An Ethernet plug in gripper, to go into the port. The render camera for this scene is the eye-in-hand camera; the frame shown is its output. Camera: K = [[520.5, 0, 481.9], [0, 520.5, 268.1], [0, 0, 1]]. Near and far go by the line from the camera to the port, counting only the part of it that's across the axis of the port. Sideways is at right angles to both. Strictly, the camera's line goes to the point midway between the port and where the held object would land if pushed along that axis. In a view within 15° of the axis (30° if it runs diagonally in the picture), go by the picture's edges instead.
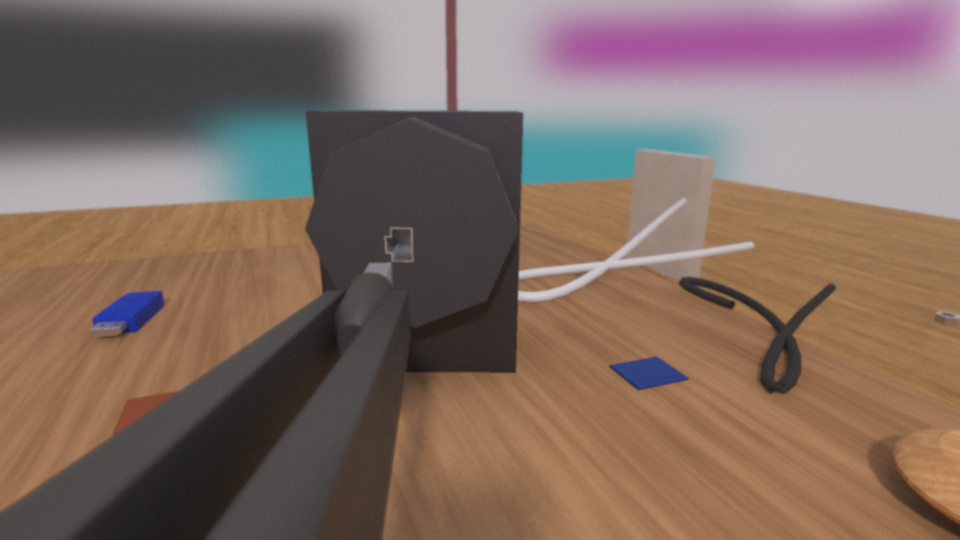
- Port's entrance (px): (401, 244)
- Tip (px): (381, 280)
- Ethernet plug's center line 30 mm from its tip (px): (362, 324)
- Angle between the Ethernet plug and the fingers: 3°
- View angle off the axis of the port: 17°
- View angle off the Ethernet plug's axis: 23°
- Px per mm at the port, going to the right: 2.6
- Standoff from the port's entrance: 43 mm
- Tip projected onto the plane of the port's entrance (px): (402, 244)
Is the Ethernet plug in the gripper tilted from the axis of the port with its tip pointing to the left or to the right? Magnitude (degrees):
Left, 3°
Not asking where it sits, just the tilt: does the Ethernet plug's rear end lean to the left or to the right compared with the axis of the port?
Right
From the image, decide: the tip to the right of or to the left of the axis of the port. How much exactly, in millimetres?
0 mm
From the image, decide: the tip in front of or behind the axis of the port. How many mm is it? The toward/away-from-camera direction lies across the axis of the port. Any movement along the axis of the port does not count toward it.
0 mm
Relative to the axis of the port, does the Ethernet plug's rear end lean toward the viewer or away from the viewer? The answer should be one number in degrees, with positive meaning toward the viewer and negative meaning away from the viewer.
-1
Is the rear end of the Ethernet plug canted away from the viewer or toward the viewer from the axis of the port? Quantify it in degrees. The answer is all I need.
Away, 1°
